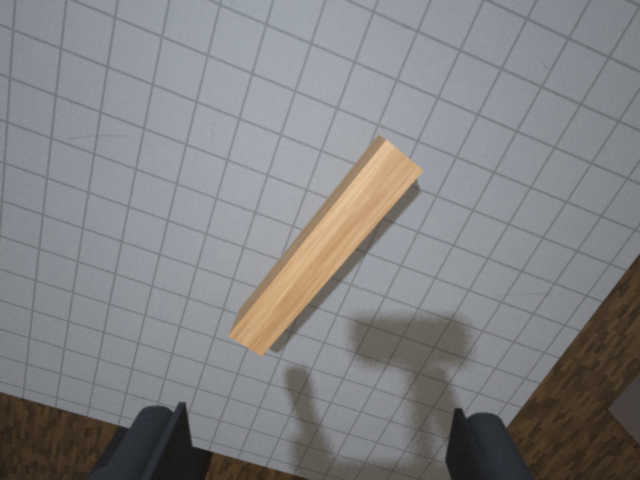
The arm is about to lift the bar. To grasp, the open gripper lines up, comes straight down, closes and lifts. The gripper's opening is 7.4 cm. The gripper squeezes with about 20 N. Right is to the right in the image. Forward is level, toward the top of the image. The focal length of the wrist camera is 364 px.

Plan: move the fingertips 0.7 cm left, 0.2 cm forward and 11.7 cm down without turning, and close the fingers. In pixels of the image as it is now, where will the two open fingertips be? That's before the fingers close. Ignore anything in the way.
[248, 257] and [374, 259]

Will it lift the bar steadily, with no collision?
Yes.

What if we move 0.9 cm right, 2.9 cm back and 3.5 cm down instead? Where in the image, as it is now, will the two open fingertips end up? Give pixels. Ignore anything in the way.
[251, 408] and [434, 412]

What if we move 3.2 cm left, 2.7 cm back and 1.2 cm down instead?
[121, 456] and [334, 461]

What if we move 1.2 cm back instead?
[195, 459] and [443, 465]
